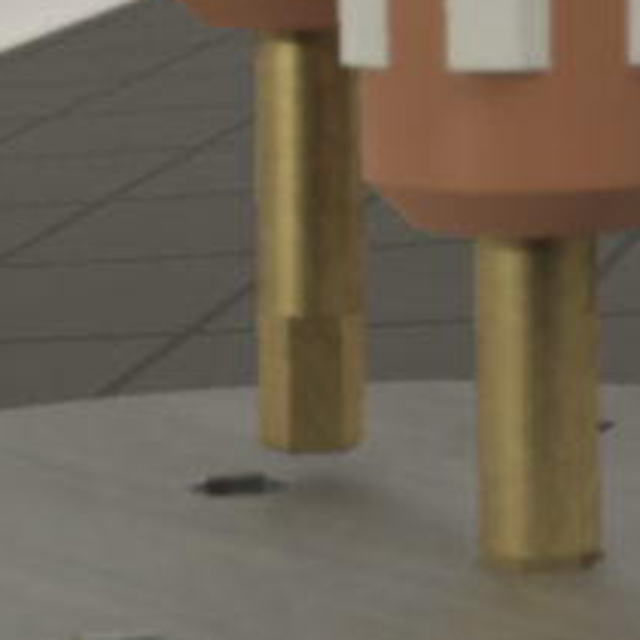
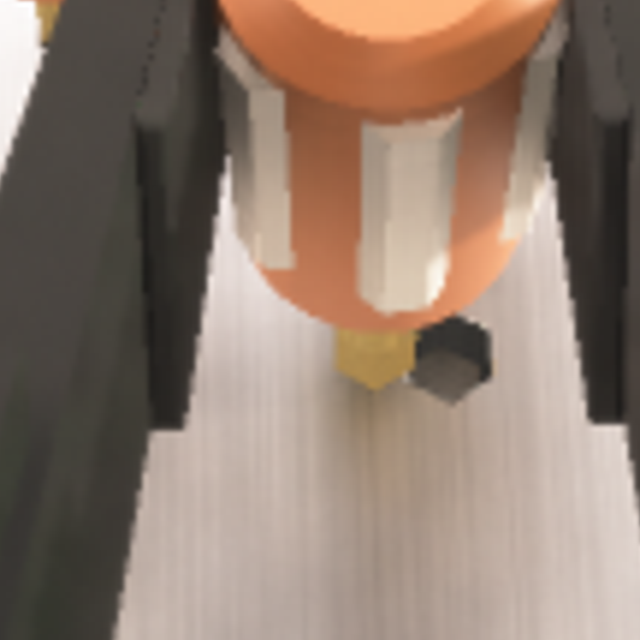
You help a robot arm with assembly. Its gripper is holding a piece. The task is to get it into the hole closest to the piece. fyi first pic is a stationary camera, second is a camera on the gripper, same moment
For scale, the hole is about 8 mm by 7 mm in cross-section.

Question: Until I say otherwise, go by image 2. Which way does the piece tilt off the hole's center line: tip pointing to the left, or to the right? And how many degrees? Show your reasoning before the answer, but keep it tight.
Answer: Tip at (374, 349)
50 mm back along its center line: (383, 94)
If it were straight, that would be at (404, 93)
The difference has a component of 20.8 px to the left
At about 15.18 px/mm, that's 20.8 / 15.18 = 1.4 mm
Its back end leans asin(1.4 / 50) = 2° that way, so its tip points to the right
=> right, 2°
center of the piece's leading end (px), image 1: (312, 447)
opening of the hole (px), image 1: (239, 484)
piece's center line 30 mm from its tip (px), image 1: (308, 26)
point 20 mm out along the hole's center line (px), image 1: (229, 202)
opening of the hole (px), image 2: (449, 355)
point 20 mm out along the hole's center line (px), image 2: (466, 268)
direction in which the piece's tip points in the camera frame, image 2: [-0.03, 0.43, 0.90]
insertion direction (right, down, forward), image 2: [-0.05, 0.43, 0.90]
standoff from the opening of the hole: 1.8 mm
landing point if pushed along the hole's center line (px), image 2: (373, 356)
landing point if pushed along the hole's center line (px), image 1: (312, 471)
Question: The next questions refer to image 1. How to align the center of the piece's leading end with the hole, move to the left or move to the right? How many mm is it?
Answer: left, 5.2 mm
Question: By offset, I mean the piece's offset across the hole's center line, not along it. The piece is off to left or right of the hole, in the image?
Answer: Right
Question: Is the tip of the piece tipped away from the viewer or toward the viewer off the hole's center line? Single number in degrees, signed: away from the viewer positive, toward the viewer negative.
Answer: -1
